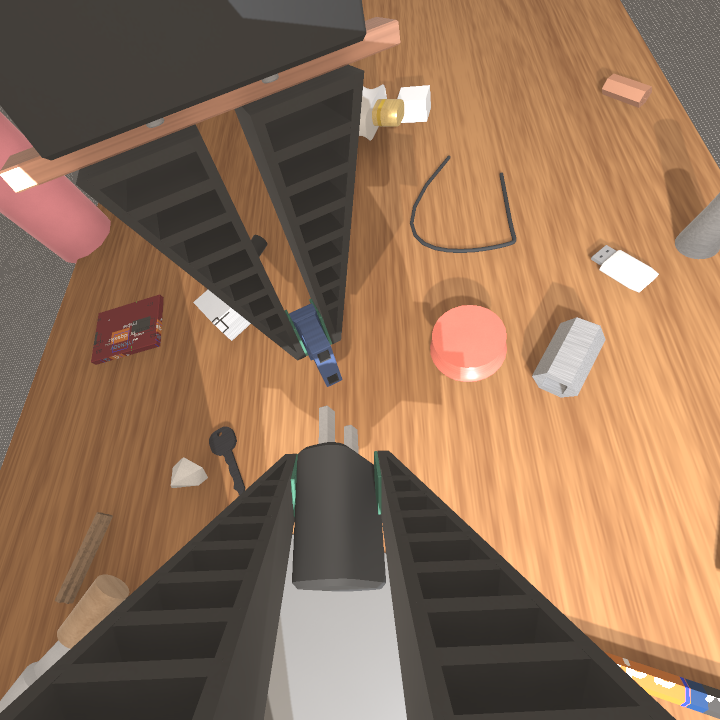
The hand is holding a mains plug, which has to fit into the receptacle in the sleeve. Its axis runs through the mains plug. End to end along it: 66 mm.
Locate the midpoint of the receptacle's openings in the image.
(328,368)
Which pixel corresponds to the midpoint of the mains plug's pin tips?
(339,418)
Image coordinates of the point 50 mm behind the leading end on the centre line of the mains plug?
(341,540)
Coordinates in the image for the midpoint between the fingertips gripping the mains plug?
(337,469)
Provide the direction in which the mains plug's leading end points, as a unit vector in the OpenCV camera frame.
[-0.04, -0.85, 0.53]
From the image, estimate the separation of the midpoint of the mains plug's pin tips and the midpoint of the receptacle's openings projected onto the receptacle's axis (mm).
26.1 mm
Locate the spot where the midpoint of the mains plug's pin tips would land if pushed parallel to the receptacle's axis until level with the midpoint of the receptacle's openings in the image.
(317,373)
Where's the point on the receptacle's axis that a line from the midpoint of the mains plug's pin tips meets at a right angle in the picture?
(351,412)
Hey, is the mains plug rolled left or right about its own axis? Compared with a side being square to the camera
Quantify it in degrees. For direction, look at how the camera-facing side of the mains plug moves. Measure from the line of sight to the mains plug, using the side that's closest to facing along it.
left, 28 degrees
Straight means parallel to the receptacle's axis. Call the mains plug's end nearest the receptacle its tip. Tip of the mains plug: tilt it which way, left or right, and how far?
22° to the left
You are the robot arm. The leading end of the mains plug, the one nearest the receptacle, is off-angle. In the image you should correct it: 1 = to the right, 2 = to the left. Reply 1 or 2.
2
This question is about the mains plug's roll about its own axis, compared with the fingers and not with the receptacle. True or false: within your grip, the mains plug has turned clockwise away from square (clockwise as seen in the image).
False
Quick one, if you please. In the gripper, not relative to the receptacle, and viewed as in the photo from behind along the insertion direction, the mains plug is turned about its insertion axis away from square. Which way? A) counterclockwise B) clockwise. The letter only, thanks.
A
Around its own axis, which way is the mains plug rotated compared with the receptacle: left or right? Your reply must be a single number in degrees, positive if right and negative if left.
-18
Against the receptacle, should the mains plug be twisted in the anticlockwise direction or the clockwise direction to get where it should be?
clockwise
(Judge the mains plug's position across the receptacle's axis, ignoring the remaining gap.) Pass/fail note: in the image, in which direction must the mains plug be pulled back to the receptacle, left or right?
Right
